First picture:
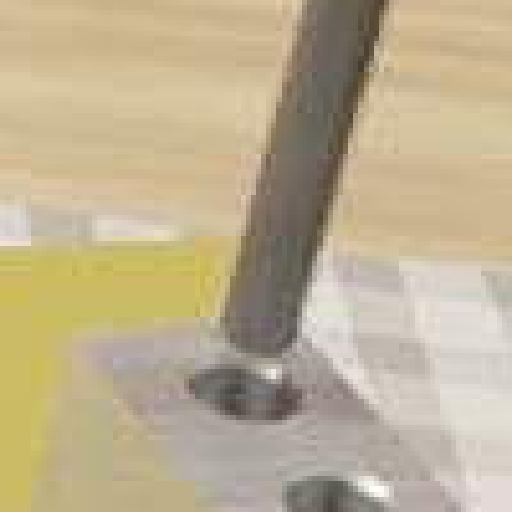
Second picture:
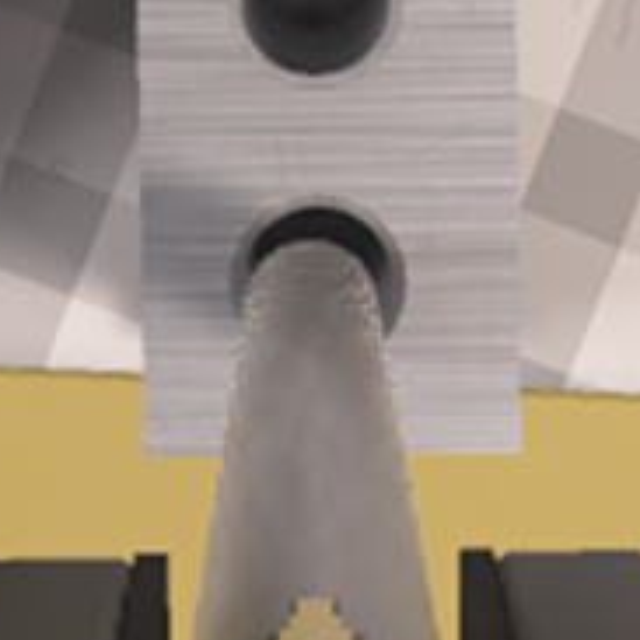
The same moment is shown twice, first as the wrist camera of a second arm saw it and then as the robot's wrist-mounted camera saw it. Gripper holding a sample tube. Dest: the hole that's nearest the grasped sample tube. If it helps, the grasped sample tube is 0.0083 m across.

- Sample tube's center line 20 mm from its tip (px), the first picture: [301, 167]
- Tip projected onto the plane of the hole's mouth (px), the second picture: [311, 292]
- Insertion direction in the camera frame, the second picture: [-0.01, -0.02, 1.00]
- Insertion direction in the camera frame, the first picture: [-0.11, 0.90, 0.42]
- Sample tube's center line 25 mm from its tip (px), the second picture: [312, 372]
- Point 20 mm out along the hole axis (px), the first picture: [286, 208]
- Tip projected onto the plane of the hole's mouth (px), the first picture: [243, 383]
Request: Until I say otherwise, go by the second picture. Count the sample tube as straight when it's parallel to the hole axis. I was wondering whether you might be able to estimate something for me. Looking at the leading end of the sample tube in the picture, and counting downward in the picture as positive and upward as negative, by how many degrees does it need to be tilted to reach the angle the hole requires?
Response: -2°
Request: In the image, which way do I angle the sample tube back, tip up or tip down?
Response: Tip up
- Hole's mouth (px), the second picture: [318, 282]
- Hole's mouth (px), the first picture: [242, 387]
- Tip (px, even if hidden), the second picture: [311, 304]
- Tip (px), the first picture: [253, 345]
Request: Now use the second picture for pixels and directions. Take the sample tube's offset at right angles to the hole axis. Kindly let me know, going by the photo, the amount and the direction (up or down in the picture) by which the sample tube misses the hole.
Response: Down, 1 mm
